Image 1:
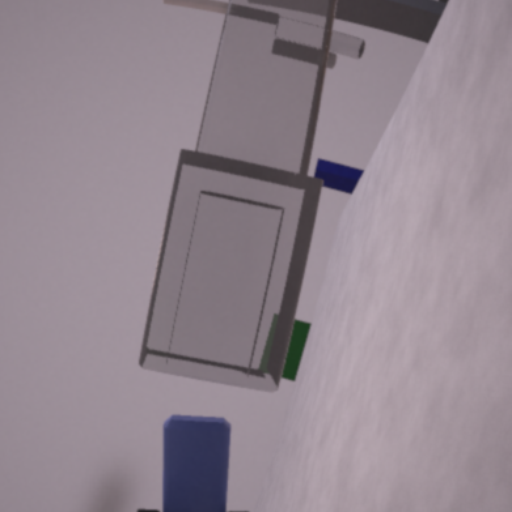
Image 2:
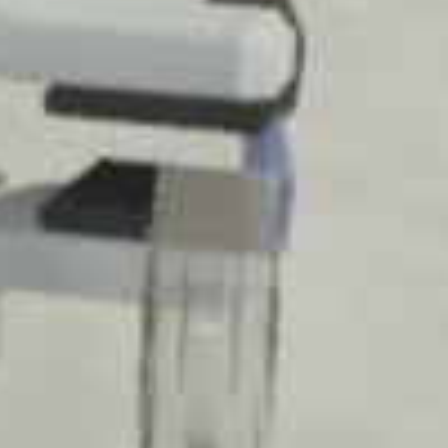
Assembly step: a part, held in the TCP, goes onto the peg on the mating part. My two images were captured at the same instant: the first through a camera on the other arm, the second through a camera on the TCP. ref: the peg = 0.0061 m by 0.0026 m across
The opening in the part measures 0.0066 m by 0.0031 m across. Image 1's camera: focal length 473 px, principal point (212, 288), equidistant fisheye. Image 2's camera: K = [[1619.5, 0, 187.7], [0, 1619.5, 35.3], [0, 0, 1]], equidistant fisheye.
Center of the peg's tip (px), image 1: (197, 418)
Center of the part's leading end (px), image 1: (207, 369)
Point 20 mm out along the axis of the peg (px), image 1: (205, 192)
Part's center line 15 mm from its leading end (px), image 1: (245, 183)
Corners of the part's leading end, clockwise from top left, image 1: (146, 347), (264, 369), (278, 394), (136, 368)
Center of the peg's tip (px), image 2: (272, 216)
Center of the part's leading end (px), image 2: (214, 245)
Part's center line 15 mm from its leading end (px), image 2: (207, 363)
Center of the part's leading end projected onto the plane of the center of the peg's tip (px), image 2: (215, 222)
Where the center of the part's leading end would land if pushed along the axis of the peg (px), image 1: (204, 434)

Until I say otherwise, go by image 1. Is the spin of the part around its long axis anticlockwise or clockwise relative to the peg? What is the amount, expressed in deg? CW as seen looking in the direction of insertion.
4.8° anticlockwise

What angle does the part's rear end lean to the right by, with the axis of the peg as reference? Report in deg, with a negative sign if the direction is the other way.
9.3

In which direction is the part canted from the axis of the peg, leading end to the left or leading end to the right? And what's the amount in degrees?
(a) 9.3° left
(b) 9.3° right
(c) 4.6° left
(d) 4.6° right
a

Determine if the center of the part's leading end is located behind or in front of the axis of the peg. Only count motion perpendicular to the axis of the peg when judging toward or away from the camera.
In front

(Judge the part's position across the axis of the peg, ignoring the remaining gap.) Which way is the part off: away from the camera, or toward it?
toward

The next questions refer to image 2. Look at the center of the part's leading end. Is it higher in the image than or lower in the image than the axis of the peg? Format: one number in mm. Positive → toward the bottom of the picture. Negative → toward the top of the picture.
0.4
